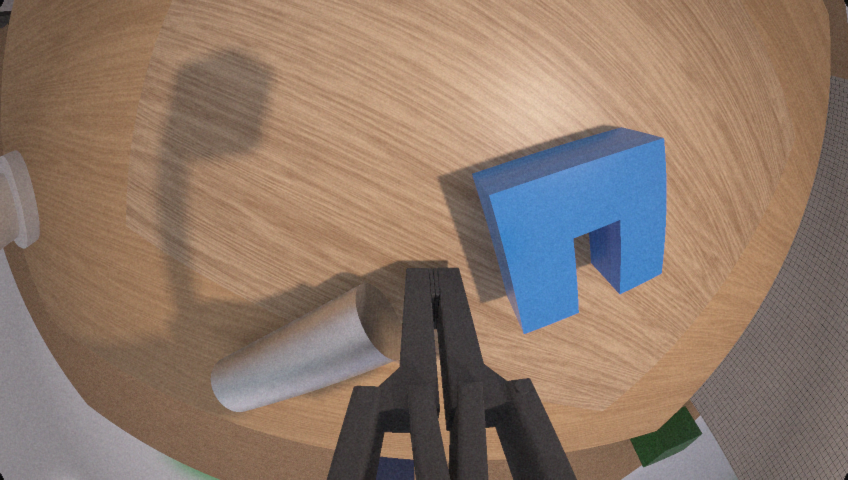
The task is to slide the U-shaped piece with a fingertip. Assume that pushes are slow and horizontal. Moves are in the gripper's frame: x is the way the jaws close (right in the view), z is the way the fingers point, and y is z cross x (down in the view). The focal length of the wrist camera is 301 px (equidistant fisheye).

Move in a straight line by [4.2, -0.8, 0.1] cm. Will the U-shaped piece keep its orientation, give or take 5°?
No

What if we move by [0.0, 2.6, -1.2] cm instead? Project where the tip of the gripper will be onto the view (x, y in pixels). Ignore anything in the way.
[431, 345]
